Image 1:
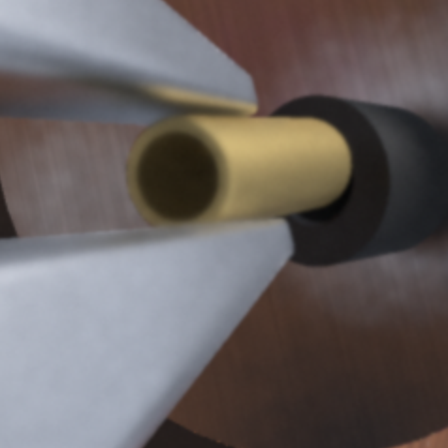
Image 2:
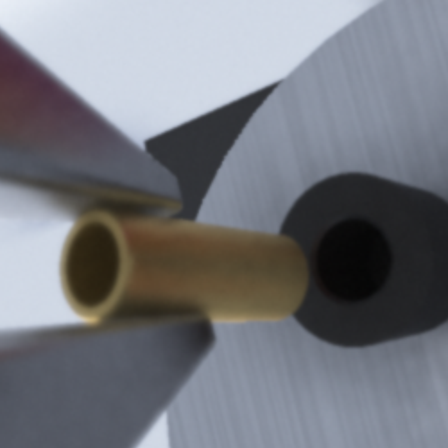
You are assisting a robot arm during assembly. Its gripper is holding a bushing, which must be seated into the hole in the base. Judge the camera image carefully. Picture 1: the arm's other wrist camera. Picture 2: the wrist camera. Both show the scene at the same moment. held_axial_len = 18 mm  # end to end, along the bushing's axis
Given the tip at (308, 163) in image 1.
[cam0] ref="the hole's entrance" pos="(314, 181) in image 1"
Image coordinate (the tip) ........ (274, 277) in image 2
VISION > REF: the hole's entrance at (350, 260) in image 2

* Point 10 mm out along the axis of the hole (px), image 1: (244, 182)
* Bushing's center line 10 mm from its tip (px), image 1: (247, 169)
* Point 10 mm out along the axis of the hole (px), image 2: (297, 258)
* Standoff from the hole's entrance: 7 mm
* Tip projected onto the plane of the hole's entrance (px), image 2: (311, 276)
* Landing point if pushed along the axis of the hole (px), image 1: (351, 164)
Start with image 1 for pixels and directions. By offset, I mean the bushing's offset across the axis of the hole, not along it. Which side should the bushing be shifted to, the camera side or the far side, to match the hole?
The far side, 4 mm.
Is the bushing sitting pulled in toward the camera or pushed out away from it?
Pulled in toward the camera, 4 mm.
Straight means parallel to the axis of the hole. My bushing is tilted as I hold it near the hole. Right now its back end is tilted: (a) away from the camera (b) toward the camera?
b
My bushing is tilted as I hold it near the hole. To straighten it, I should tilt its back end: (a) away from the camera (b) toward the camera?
a
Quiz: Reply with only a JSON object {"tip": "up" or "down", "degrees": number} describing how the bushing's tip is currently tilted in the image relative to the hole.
{"tip": "up", "degrees": 3}
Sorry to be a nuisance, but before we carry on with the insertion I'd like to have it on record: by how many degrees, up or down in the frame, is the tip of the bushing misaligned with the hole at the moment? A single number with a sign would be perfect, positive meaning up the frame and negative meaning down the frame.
+3°
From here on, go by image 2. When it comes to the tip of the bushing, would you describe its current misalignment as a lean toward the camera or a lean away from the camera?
Toward
